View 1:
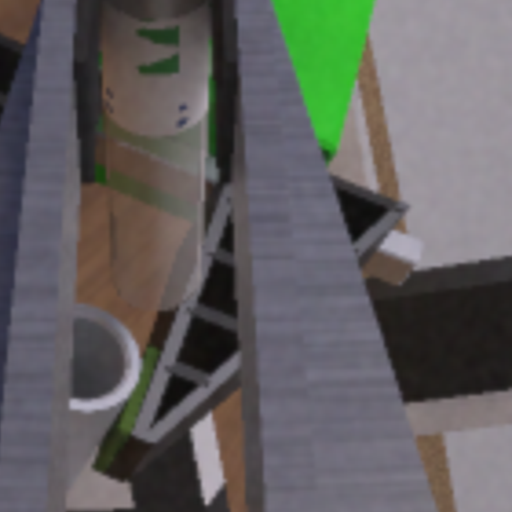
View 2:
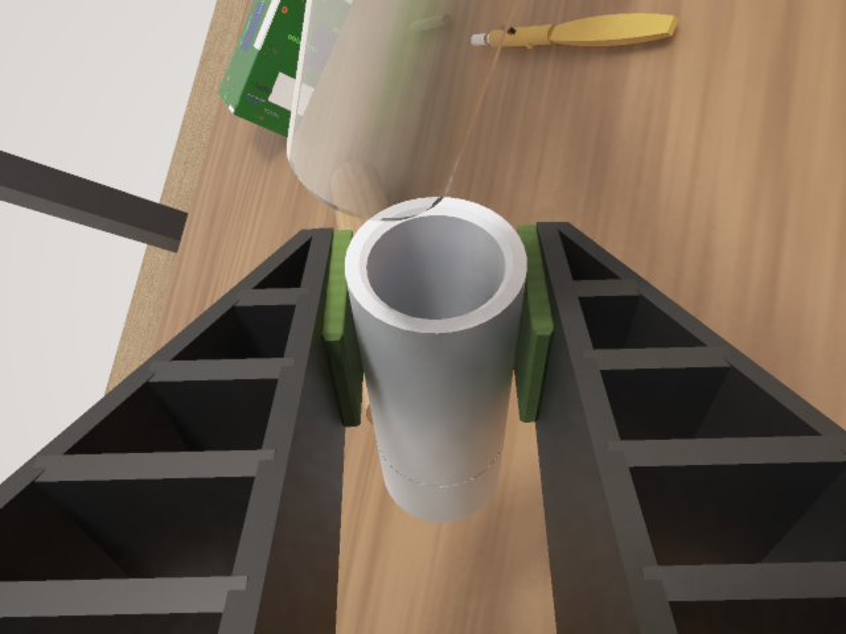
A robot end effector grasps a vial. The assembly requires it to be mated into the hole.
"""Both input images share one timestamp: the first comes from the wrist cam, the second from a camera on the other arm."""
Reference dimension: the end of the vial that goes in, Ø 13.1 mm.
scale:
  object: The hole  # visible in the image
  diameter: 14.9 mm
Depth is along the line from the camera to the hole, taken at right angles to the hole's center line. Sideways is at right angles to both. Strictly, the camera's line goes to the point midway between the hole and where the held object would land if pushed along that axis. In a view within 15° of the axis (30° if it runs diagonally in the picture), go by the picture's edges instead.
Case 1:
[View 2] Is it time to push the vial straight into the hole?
Not yet. Tilt the vial's tail end 17° left and 2° to the near side, pivoting on its leading end. Shift the vial 0.55 cm right and 0.59 cm to the far side. Then slide it straight in.
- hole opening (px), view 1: (80, 355)
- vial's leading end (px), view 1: (155, 278)
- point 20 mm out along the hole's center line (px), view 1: (115, 288)
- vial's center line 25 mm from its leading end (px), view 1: (155, 170)
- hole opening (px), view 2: (435, 259)
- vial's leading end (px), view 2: (368, 170)
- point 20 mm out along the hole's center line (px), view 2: (431, 97)
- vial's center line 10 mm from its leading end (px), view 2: (397, 57)
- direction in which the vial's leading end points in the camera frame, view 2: [-0.27, 0.64, 0.72]
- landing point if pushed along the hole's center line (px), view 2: (385, 307)
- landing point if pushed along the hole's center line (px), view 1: (122, 337)

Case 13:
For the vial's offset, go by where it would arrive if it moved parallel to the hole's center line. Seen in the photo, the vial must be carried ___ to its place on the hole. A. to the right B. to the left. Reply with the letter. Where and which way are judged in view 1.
B

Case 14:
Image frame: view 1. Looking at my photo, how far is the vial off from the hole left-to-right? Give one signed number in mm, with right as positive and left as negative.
+4.4 mm
